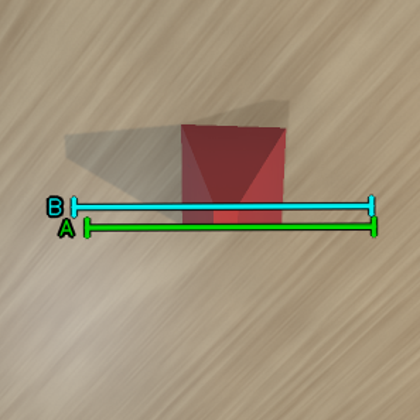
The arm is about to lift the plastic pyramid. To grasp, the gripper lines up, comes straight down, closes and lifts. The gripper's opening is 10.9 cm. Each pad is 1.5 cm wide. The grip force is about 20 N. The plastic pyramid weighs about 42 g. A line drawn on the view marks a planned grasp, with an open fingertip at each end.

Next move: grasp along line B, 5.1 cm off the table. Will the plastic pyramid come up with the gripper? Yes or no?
Yes
